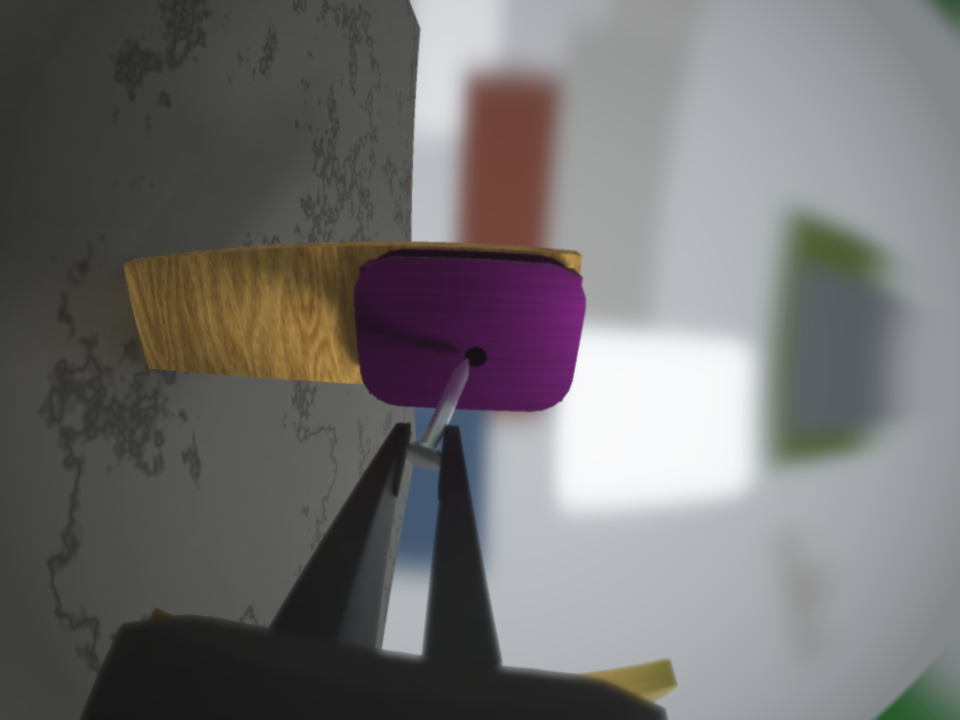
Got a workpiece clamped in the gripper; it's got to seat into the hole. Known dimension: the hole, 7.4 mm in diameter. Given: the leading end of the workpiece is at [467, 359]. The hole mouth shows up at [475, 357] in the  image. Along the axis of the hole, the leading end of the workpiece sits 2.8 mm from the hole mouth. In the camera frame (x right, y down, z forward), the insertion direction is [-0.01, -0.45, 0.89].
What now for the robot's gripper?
Tilt the workpiece's rear end 15° right and 13° toward the camera, pivoting on its tip. Shift the workpiece 2.6 mm right. Then guide it straight in.
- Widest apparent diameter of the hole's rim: 22 px
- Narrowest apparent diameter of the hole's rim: 19 px
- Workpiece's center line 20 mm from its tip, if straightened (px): [466, 390]
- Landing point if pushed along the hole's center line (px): [467, 355]
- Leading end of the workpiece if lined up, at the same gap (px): [475, 360]
